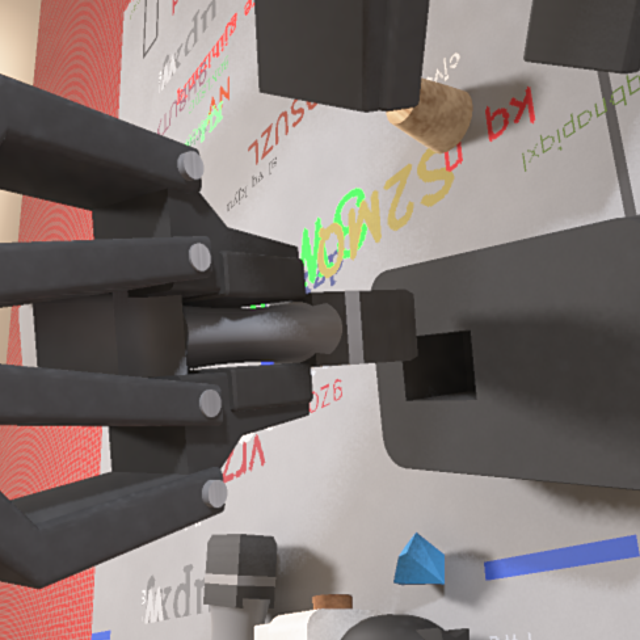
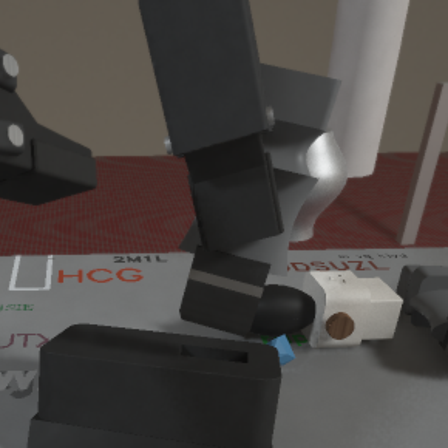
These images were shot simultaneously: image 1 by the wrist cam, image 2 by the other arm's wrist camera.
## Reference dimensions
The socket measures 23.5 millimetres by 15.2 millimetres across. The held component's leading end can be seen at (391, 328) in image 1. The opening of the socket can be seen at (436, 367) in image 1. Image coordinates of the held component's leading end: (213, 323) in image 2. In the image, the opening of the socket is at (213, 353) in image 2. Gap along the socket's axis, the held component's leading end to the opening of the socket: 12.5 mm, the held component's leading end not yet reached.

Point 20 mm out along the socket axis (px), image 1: (366, 376)
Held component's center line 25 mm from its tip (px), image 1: (284, 333)
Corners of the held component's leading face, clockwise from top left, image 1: (367, 303), (413, 293), (417, 355), (371, 359)
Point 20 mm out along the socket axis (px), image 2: (220, 296)
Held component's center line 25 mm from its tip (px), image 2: (235, 247)
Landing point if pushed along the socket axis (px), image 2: (209, 360)
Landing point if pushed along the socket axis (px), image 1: (434, 324)
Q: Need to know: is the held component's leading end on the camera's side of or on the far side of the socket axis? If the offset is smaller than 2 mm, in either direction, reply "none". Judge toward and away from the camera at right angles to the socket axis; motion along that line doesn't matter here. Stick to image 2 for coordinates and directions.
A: Camera's side
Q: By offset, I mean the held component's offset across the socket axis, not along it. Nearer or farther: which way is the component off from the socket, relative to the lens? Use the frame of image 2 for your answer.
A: Nearer
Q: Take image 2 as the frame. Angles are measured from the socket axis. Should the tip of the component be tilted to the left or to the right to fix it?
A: The tip should be tilted to the right.
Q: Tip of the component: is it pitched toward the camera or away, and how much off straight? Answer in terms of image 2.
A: Away, 3°
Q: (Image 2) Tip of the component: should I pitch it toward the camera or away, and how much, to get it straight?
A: Toward, 3°
